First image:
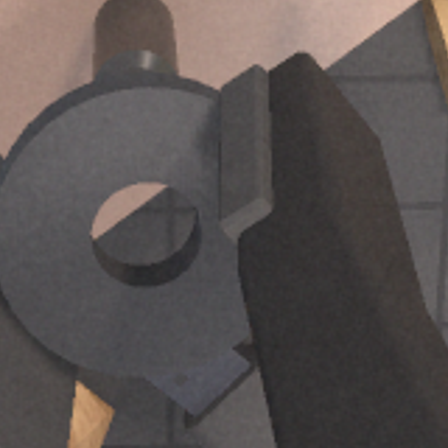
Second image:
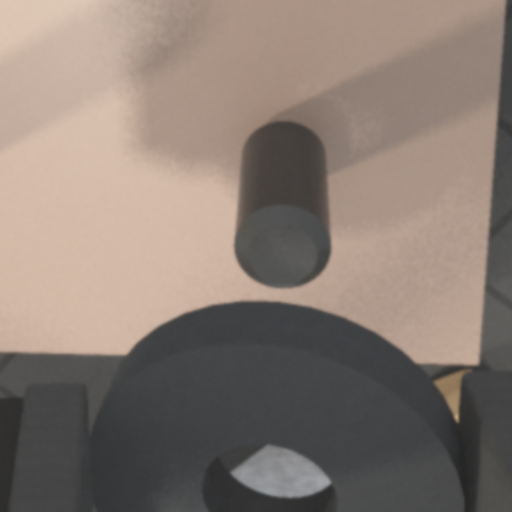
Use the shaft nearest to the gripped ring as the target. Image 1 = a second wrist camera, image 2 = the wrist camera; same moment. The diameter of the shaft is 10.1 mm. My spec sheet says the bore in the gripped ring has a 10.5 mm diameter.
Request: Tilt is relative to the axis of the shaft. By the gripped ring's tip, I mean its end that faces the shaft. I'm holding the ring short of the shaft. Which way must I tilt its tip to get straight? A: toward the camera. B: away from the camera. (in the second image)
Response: B
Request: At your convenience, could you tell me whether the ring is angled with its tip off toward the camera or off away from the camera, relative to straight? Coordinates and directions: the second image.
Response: Toward
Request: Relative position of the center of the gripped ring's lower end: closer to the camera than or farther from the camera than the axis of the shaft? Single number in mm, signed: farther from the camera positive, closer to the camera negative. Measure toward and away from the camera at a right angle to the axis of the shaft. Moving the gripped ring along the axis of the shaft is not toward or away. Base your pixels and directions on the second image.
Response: 0.0
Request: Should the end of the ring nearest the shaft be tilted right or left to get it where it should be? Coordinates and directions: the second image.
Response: left
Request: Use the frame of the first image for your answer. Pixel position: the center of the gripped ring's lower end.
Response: [141, 214]
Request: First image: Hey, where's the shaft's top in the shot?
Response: [136, 96]
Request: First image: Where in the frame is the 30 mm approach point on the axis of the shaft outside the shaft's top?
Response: [141, 216]
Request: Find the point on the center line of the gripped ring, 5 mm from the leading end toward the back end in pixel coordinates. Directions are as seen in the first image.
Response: [146, 233]
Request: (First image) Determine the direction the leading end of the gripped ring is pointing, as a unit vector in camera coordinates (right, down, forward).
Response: [-0.14, -0.24, 0.96]
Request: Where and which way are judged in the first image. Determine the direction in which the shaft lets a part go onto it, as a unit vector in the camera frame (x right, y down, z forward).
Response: [-0.07, -0.35, 0.93]
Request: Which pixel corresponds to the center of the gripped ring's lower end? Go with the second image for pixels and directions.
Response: [278, 447]
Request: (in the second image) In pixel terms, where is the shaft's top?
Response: [282, 254]
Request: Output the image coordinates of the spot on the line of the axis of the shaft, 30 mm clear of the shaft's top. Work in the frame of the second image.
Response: [279, 450]
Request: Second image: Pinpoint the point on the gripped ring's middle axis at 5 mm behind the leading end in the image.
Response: [270, 492]
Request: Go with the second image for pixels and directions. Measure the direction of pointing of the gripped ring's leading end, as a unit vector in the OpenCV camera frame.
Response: [0.22, -0.43, 0.88]
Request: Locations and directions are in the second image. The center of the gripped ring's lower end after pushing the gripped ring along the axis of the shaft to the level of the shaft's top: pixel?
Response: [281, 254]
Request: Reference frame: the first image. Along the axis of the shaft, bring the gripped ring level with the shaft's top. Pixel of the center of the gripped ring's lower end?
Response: [137, 95]
